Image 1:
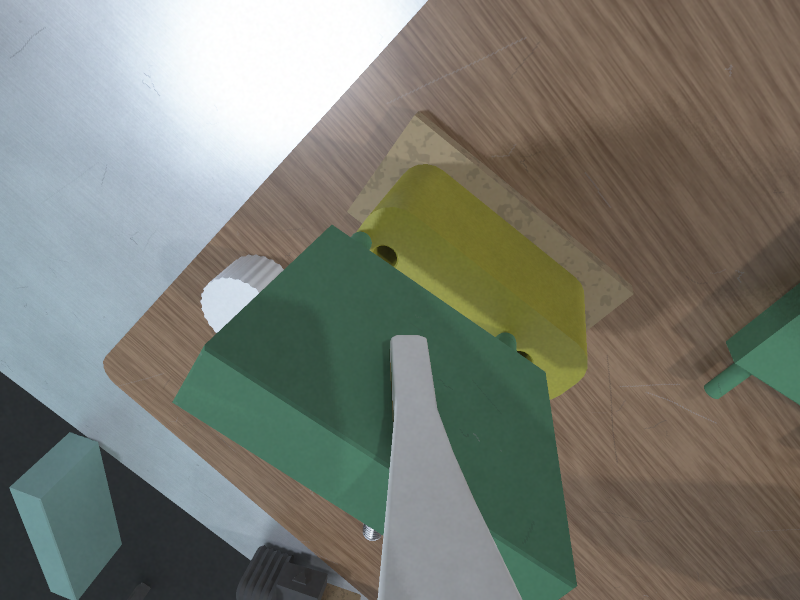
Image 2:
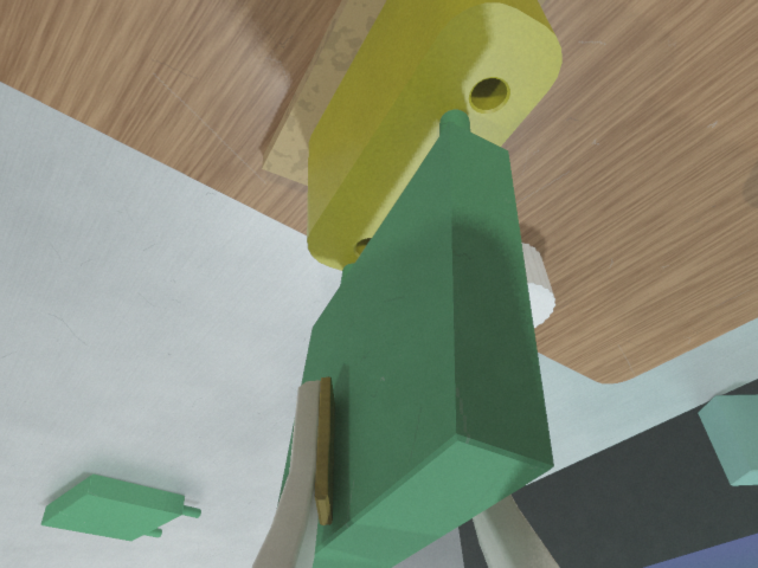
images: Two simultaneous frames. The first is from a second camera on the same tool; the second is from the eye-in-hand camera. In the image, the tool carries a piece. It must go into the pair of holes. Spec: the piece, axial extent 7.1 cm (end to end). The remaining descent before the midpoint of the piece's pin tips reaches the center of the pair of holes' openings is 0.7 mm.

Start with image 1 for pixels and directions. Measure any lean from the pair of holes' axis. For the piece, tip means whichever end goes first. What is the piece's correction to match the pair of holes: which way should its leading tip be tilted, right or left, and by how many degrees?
Right, 3 degrees
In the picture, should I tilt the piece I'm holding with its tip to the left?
No
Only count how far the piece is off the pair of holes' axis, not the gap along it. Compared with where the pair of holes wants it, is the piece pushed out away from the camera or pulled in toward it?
Pulled in
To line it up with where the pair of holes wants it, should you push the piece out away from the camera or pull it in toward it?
Push out
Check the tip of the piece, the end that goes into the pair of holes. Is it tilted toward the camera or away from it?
Away from it
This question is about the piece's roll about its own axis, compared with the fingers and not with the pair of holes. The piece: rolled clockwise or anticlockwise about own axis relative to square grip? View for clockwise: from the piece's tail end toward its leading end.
clockwise
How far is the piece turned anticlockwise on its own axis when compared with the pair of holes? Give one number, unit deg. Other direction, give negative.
3
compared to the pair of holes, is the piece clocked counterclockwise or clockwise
counterclockwise
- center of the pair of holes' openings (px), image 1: (452, 311)
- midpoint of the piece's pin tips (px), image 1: (434, 292)
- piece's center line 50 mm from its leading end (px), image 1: (401, 406)
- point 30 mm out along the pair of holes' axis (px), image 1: (427, 384)
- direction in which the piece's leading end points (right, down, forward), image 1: [0.17, -0.40, 0.90]
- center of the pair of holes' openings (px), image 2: (422, 181)
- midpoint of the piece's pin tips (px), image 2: (398, 204)
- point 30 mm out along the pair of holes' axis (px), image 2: (442, 295)
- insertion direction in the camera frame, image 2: [-0.07, -0.77, 0.64]
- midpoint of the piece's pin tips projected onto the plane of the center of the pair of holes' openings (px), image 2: (398, 202)
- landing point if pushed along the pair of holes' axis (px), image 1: (435, 290)
